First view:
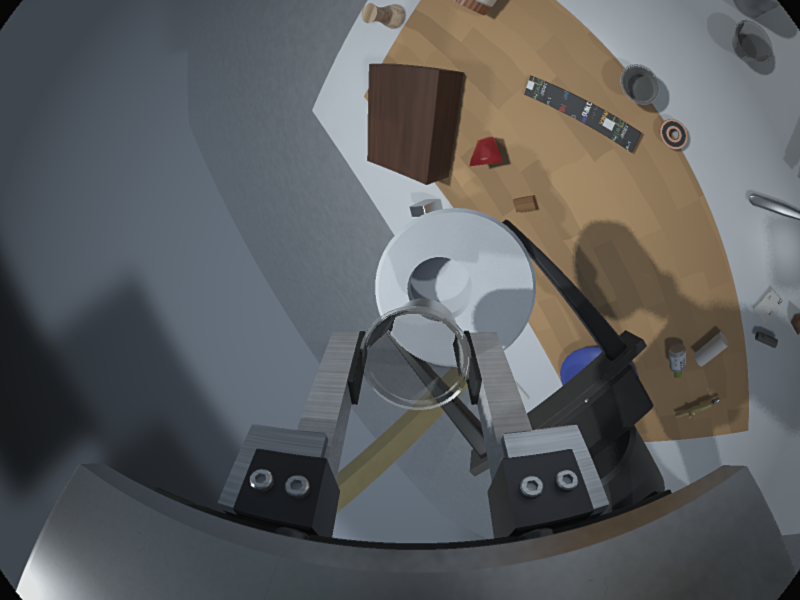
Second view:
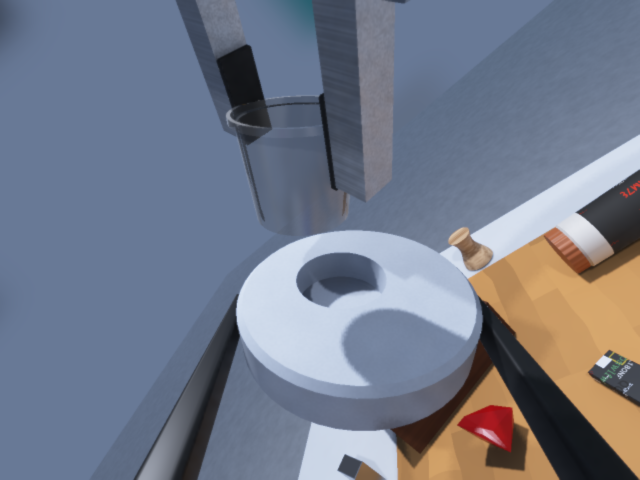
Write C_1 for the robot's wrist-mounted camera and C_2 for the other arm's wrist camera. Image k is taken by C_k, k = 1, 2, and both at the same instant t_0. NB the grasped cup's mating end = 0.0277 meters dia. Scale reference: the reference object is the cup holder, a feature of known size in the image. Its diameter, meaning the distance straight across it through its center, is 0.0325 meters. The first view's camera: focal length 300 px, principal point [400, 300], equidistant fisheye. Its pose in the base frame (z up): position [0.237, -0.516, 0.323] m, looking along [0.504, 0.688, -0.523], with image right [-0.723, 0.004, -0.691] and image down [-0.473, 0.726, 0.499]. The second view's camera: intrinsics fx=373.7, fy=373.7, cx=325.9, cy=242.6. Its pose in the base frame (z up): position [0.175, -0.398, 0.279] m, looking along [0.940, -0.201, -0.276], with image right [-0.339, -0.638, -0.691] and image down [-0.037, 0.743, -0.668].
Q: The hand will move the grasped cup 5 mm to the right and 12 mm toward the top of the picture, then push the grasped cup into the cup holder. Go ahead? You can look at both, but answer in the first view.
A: Yes. It's already straight, so go ahead.
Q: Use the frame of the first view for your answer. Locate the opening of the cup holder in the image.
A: [439, 289]
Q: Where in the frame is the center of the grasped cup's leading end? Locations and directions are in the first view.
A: [423, 331]
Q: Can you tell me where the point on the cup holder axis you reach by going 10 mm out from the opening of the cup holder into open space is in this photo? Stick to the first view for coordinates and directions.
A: [438, 294]
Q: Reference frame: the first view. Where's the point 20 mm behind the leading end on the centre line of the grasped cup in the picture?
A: [418, 350]
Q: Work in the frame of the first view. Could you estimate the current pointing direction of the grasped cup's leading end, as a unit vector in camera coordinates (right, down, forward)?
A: [0.17, -0.22, 0.96]
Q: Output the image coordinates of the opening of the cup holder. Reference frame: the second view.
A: [341, 277]
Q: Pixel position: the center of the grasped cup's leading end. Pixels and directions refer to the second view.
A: [303, 212]
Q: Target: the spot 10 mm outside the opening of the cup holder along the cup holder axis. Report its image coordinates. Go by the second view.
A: [340, 254]
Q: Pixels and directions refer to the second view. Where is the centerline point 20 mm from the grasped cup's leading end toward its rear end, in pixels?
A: [298, 148]
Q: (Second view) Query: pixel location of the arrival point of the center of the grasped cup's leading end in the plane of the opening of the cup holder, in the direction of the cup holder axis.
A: [308, 287]
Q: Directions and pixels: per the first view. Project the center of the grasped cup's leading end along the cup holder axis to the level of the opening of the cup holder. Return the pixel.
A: [429, 312]
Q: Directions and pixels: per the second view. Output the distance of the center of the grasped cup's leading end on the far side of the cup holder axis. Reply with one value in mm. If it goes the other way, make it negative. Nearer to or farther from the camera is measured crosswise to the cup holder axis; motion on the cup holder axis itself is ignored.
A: -5
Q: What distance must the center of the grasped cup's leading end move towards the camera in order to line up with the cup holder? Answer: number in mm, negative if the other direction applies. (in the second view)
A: -5
